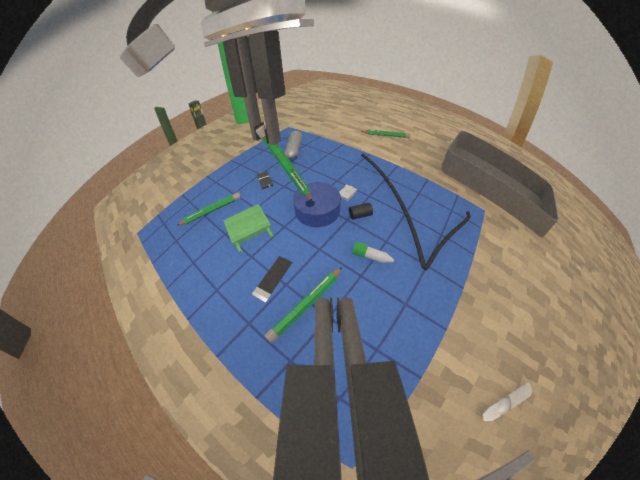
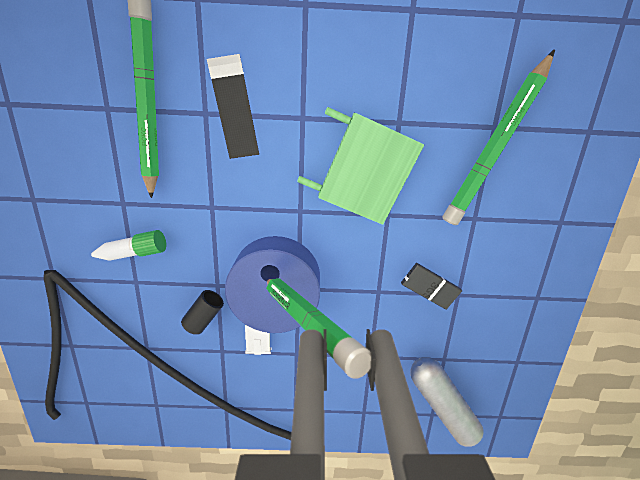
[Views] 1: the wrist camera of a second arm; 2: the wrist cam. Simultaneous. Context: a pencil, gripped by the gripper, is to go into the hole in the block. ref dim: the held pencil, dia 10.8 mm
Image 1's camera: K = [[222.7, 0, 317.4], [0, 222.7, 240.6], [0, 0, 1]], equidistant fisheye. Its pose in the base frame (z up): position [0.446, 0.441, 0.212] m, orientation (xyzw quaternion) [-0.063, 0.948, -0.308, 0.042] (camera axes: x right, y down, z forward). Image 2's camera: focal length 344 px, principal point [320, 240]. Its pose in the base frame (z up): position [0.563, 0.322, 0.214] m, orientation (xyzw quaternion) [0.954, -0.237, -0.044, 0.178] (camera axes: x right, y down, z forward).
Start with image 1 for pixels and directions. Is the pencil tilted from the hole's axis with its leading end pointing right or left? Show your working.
Leading end at [311, 200]
50 mm back along its center line: [289, 168]
If it were straight, that would be at [308, 166]
The difference has a component of 20.2 px left
At about 0.94 px/mm, that's 20.2 / 0.94 = 21.5 mm
Its tail end leans asin(21.5 / 50) = 25° that way, so its leading end points right
So: right
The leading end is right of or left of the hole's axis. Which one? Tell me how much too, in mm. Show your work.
Leading end at [311, 200], hole at [310, 203]
Gap along the axis ≈ 3.5 mm
Pushed straight in, it lands at [311, 202]
Its miss has a component of 1.9 px right
Scale that way ≈ 0.83 px/mm
Offset = 1.9 / 0.83 = 2.3 mm
So: 2.3 mm right
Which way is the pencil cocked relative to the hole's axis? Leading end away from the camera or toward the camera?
toward
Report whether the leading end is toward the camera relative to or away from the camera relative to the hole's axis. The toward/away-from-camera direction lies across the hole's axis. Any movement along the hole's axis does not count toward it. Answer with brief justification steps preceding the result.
Image 1: leading end at [311, 200], hole at [310, 203]
Image 2: leading end at [268, 280], hole at [270, 273]
Let g be the gap along the axis, d the offset away from image 1's camera, and s the offset to the right in image 1
s ≈ 2.4 mm
In image 1 it looks 3.5 mm out along the axis: 0.72 g + 0.69 d = 3.5
In image 2 it looks 0.0 mm across the axis (right is positive): 0.86 d - 0.52 s = 0.0
Solving: g = 3.5 mm, d = 1.5 mm
So: away
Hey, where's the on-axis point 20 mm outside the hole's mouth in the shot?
[308, 191]
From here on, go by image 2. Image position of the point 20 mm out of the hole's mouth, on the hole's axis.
[265, 289]
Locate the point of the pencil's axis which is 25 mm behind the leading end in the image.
[281, 292]
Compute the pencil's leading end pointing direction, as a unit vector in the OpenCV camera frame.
[-0.43, -0.16, 0.89]
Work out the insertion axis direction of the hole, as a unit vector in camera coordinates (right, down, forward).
[0.00, -0.36, 0.93]
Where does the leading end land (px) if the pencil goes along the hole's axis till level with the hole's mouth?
[268, 277]
